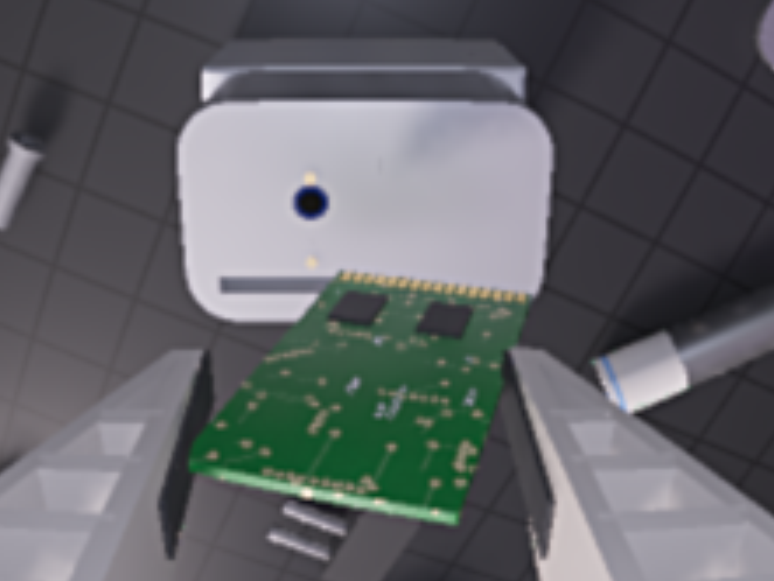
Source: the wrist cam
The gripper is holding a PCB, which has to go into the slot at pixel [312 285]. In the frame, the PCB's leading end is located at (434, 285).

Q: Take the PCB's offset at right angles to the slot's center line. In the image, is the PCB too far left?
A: No
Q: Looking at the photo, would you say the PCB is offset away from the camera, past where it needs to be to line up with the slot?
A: No
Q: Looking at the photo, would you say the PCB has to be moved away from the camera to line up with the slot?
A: Yes
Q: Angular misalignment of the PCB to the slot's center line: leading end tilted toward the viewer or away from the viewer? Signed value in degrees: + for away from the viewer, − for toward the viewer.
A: 0.8
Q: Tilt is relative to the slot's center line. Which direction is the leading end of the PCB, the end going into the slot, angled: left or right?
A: right
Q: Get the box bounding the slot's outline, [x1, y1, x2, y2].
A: [218, 275, 407, 294]
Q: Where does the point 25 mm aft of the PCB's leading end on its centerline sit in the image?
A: (395, 351)
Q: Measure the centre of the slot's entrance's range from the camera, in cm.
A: 16.9 cm
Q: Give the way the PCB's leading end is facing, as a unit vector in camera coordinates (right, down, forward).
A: [0.30, -0.40, 0.87]
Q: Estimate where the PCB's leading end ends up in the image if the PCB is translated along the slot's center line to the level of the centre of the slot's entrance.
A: (427, 250)
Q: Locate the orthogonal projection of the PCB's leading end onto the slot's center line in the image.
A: (308, 322)
